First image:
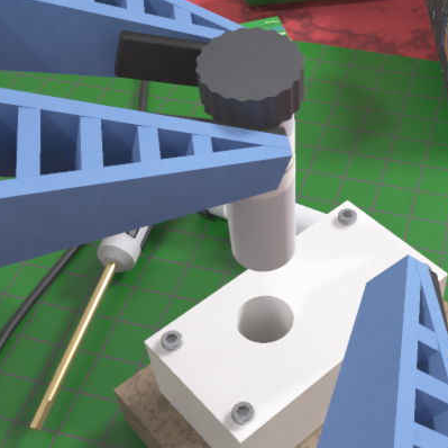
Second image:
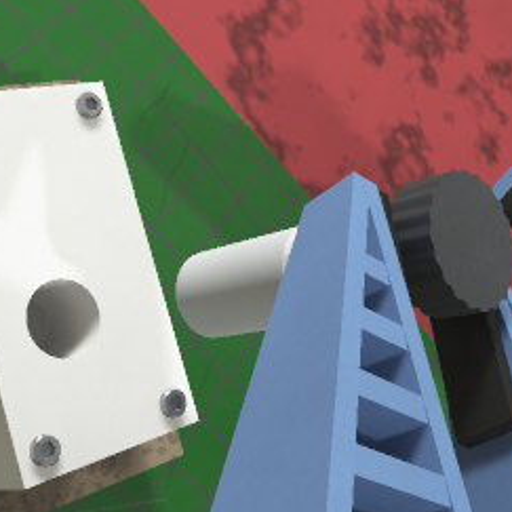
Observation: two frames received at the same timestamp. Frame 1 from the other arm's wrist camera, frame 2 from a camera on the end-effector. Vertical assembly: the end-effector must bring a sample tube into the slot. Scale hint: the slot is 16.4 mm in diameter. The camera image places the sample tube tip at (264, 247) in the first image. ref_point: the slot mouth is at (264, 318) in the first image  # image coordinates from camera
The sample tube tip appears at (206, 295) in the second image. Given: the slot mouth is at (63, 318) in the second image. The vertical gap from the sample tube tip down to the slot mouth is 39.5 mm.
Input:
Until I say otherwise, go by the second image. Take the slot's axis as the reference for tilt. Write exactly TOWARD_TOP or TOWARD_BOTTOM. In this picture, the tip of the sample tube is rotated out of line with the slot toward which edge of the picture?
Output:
TOWARD_TOP

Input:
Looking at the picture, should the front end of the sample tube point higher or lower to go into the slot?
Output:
lower

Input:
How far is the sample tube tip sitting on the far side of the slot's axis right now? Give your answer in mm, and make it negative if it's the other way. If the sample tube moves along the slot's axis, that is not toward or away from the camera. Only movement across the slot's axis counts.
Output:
7.5

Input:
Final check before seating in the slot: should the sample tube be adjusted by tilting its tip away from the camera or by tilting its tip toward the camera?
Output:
It should be adjusted by tilting its tip 5° away from the camera.
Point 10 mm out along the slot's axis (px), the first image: (262, 296)
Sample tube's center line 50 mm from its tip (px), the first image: (251, 81)
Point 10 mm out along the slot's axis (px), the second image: (85, 310)
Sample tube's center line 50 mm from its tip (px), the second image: (447, 245)
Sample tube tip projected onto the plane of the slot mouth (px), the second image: (101, 328)
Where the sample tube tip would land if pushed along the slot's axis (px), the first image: (271, 343)
